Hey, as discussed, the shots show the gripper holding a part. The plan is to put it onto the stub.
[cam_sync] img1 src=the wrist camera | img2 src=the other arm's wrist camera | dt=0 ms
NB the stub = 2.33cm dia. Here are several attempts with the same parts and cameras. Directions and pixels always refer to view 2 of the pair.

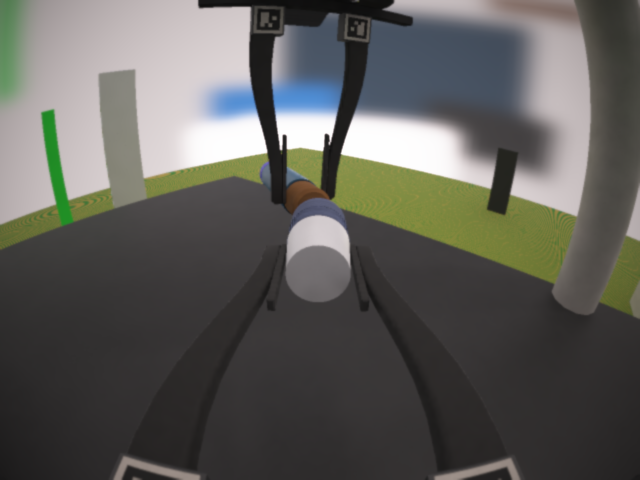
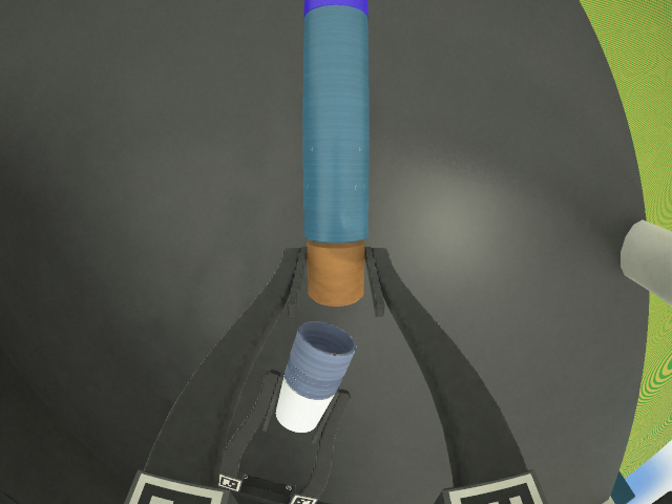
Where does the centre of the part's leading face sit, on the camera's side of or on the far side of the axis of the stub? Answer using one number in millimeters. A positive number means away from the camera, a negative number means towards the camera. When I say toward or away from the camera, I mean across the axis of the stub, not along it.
+2
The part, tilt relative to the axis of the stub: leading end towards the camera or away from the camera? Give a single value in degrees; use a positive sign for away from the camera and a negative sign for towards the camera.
-1

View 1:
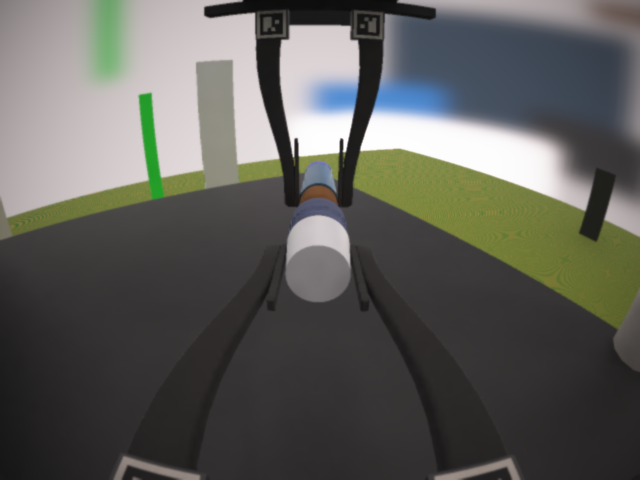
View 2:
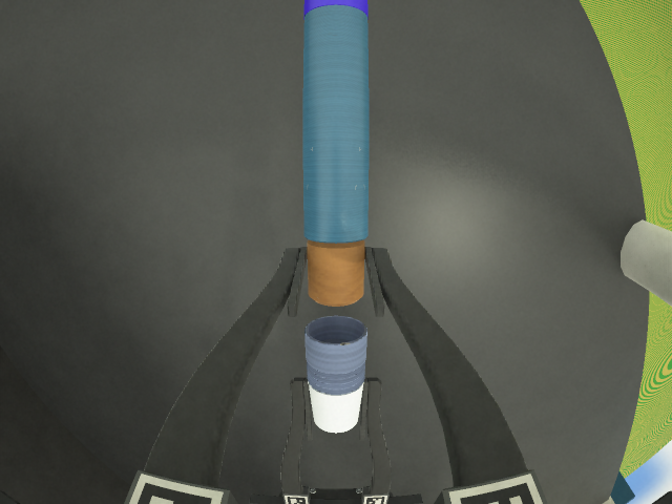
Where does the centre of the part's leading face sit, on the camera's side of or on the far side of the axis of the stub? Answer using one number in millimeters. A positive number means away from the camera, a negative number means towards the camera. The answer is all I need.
0
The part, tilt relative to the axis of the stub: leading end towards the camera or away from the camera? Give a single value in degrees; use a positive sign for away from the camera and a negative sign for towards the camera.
0

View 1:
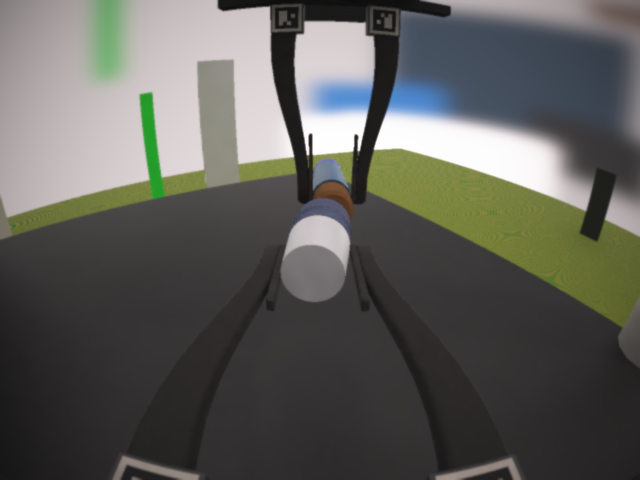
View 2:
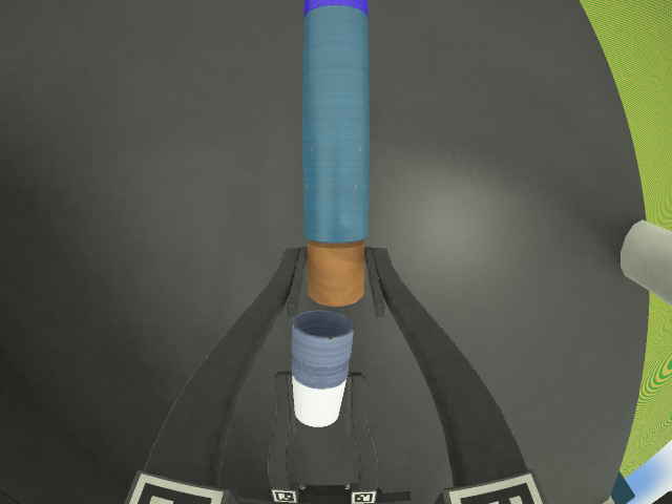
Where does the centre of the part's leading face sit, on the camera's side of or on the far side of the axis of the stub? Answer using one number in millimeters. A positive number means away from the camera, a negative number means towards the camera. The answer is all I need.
+3
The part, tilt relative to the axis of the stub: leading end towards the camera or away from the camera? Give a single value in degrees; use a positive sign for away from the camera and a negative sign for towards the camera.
0

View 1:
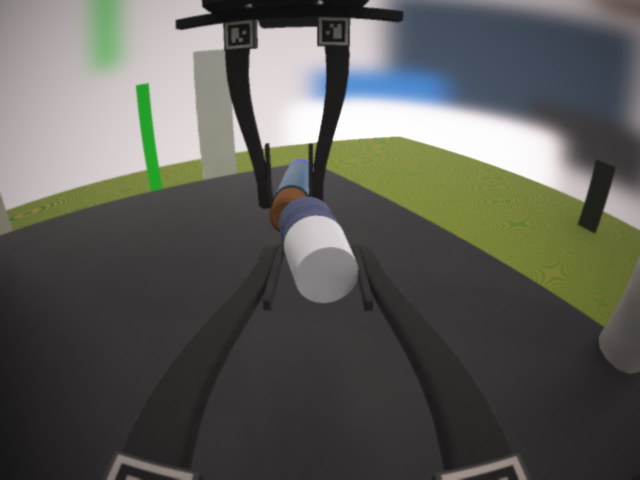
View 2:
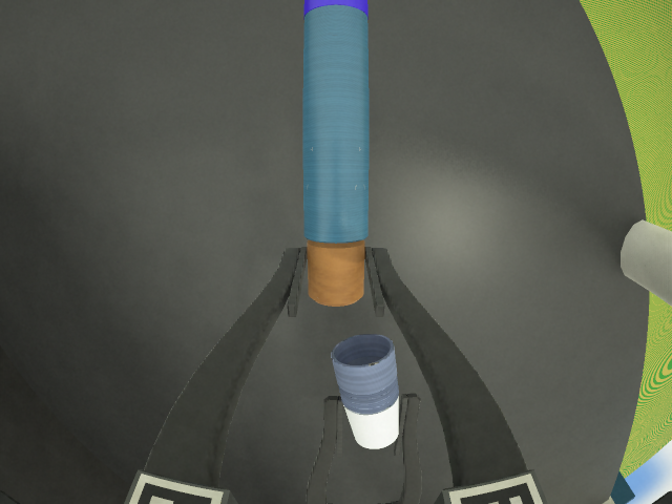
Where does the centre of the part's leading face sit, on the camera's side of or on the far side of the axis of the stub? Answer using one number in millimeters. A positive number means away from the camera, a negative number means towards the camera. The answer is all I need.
-5
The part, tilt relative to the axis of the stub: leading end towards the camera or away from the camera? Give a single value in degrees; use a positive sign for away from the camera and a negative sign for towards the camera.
0

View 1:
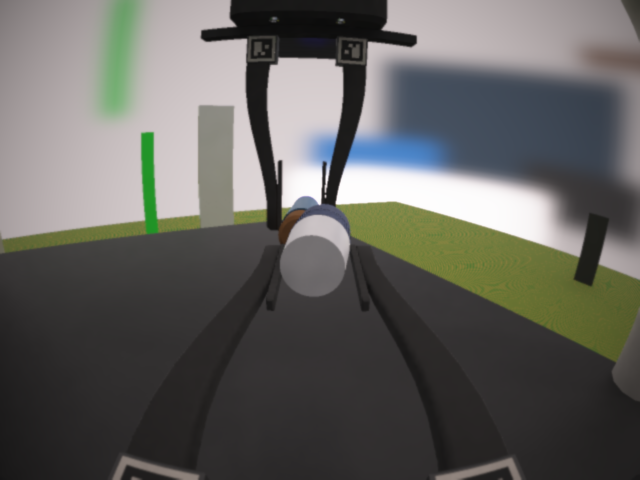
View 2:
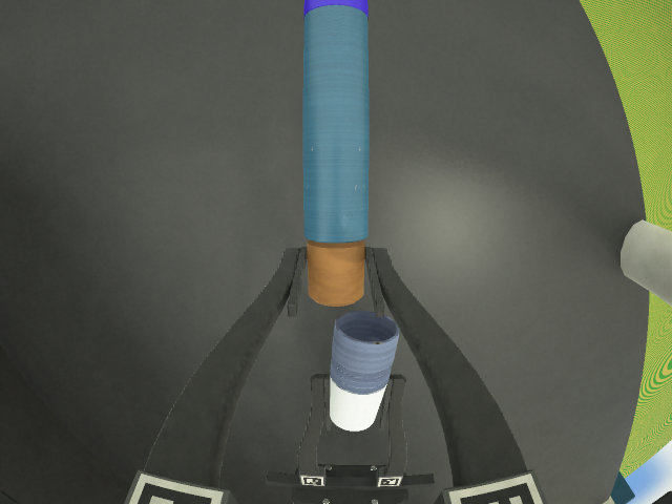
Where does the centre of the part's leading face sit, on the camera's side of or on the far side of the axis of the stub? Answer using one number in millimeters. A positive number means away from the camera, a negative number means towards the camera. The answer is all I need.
-5
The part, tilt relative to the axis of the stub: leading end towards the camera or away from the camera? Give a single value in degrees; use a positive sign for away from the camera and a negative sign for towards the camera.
-3

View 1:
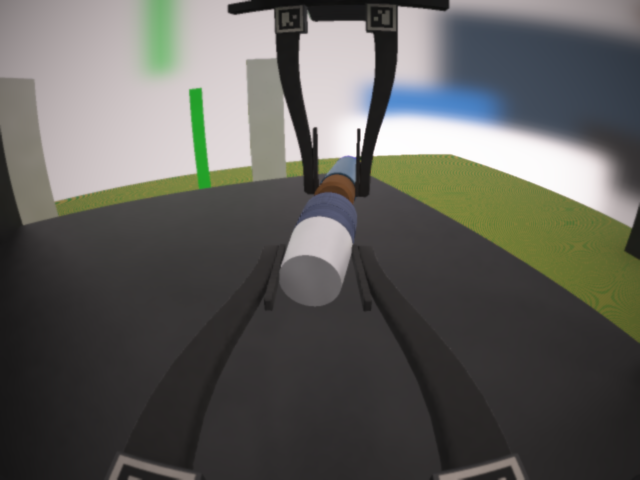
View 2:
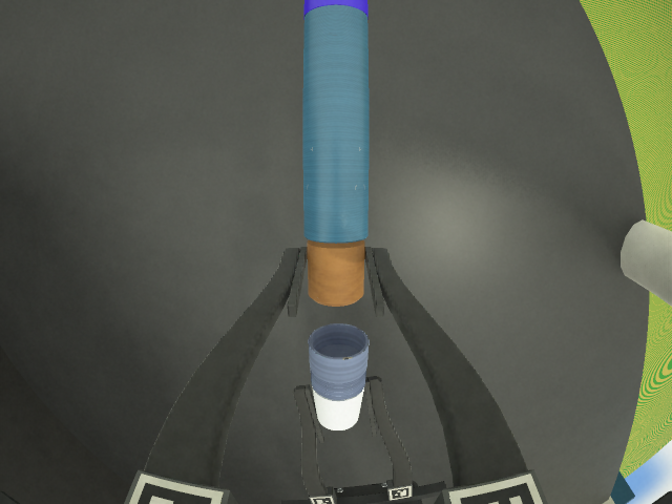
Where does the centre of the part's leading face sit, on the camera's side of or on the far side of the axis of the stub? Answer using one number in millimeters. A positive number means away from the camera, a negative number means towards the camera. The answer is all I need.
+2
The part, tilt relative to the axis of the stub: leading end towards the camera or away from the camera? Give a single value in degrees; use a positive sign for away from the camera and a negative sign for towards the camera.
-7
